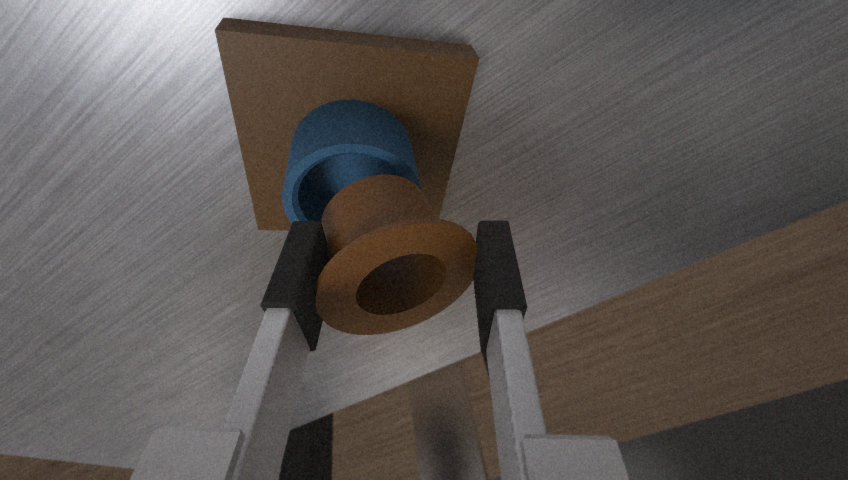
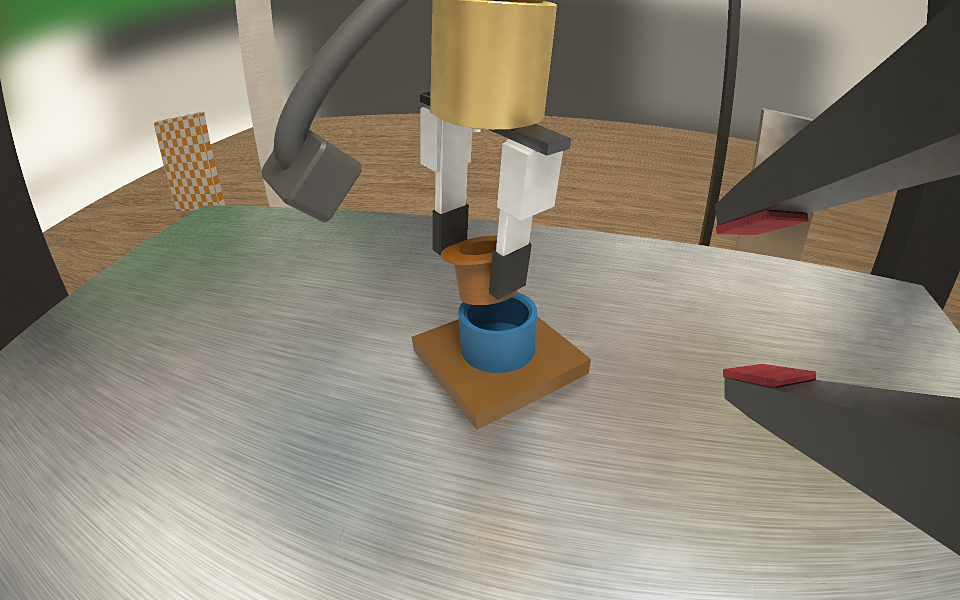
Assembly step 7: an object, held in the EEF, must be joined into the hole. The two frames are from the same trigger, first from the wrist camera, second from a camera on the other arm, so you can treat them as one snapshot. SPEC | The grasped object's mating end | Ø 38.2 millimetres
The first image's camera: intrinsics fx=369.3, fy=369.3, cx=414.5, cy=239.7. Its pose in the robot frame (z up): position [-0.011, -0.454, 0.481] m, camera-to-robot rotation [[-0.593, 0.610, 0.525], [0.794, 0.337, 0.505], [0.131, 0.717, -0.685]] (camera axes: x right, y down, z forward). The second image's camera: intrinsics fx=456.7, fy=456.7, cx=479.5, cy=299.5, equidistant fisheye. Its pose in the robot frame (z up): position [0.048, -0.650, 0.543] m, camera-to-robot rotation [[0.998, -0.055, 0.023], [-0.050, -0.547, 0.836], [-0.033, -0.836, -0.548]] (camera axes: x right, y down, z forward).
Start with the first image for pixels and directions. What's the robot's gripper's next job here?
Tilt the object's tail end 12° left, pivoting on its leading end. Shift the object 7.5 mm left and 1.5 mm away from the camera. Then slide it straight in.
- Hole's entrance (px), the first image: (354, 204)
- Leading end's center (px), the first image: (375, 219)
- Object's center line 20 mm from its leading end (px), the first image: (392, 260)
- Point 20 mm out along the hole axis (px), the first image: (355, 242)
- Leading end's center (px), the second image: (488, 292)
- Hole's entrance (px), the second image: (497, 310)
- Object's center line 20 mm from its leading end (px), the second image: (484, 263)
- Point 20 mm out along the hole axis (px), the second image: (497, 283)
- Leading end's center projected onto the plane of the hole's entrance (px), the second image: (489, 306)
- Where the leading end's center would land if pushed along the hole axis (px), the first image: (374, 200)
